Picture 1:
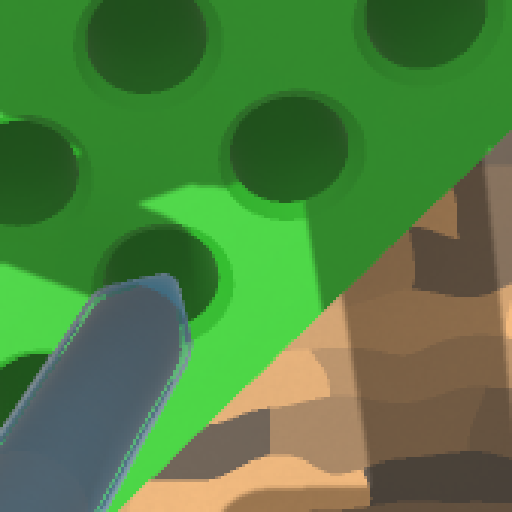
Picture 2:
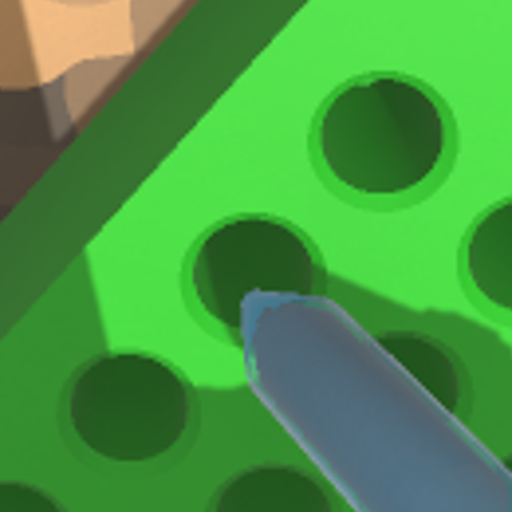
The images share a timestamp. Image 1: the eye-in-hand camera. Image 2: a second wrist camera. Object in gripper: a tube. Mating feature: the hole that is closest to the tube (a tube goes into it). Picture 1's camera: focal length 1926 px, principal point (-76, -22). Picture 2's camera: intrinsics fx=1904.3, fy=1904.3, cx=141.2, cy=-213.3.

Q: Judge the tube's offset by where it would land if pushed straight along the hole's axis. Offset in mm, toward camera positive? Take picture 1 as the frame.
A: 1 mm

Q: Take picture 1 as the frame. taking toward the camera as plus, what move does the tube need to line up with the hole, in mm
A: -1 mm

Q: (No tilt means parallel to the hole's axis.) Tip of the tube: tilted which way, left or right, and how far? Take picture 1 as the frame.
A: 23° to the right

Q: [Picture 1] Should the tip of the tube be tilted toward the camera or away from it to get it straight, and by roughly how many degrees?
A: Toward the camera, 6°

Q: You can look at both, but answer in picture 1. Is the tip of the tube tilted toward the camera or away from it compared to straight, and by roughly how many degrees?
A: Away from the camera, 6°

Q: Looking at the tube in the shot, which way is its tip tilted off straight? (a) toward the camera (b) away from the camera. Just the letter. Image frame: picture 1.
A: b
